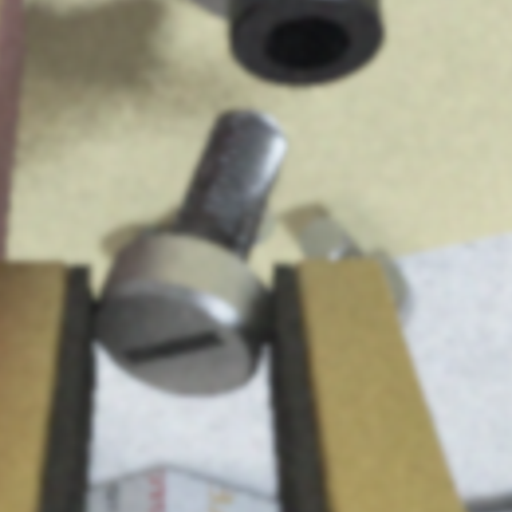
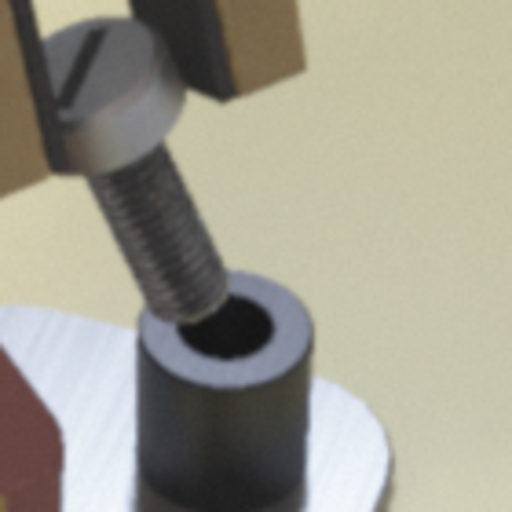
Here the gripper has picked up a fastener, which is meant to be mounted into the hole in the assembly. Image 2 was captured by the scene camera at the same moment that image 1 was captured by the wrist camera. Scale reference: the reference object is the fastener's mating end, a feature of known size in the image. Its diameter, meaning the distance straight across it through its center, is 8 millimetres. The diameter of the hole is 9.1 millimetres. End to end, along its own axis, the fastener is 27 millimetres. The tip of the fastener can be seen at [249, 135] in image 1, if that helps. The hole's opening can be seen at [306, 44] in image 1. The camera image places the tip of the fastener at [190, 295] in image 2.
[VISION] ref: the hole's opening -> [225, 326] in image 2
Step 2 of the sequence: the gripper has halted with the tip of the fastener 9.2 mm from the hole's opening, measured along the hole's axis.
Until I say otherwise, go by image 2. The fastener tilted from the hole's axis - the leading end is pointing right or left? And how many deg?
21 degrees right
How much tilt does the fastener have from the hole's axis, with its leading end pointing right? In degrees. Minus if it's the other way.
21
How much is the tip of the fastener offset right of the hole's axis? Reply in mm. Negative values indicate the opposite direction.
-3.2
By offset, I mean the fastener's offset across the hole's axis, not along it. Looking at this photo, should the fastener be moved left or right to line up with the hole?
It should be moved right.
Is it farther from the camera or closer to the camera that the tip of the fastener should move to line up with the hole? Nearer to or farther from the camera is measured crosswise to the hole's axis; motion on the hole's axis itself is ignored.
farther
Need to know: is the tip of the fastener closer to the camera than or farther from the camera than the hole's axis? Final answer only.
closer
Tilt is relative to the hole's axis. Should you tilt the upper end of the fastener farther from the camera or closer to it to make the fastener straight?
closer
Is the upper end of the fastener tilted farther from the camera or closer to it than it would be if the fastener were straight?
farther
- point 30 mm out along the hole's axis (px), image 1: [327, 312]
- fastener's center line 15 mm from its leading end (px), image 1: [210, 242]
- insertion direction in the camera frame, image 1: [-0.01, -0.85, 0.53]
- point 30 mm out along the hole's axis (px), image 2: [233, 76]
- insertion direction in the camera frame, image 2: [0.02, 0.79, 0.61]
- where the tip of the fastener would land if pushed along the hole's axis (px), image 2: [188, 370]
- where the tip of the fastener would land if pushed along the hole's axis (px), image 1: [246, 61]
